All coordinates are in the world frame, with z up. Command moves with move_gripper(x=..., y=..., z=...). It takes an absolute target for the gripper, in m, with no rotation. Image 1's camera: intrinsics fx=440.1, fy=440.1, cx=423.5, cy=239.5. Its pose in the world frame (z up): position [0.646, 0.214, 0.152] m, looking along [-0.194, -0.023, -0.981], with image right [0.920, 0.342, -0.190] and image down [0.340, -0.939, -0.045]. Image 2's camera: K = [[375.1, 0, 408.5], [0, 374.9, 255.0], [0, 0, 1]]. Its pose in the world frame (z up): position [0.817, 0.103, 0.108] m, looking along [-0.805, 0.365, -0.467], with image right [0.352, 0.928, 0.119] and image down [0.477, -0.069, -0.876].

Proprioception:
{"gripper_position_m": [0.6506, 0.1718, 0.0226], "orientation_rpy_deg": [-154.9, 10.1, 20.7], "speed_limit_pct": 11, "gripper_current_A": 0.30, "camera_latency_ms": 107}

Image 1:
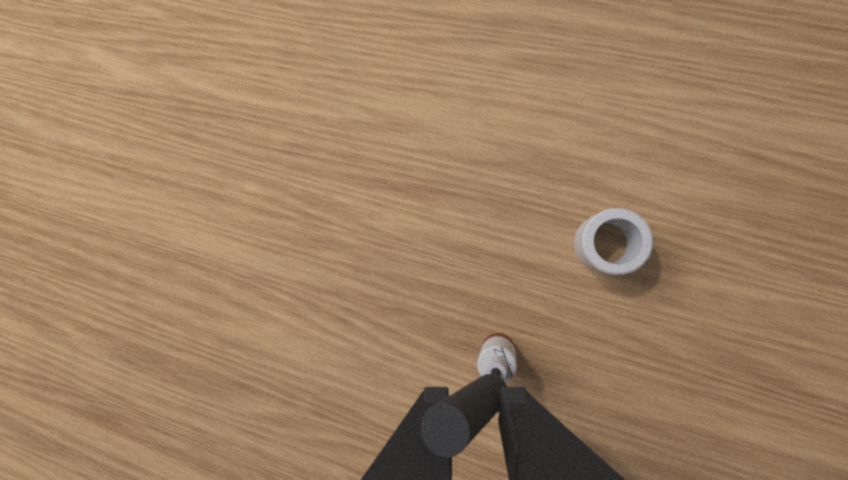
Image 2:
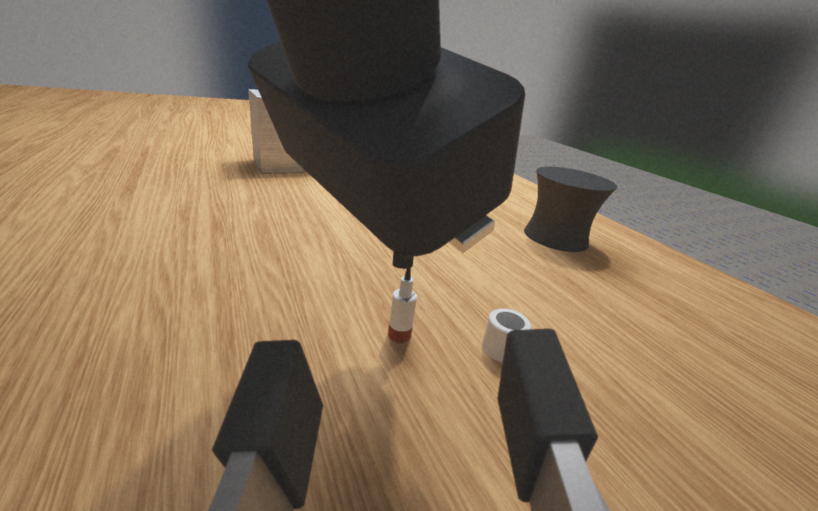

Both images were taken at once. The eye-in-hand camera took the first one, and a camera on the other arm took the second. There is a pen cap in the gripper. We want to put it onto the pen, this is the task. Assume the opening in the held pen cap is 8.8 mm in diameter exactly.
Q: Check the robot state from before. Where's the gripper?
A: [0.6506, 0.1718, 0.0226]

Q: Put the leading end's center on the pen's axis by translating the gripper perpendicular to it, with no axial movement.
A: move_gripper(x=0.6505, y=0.1757, z=0.0226)
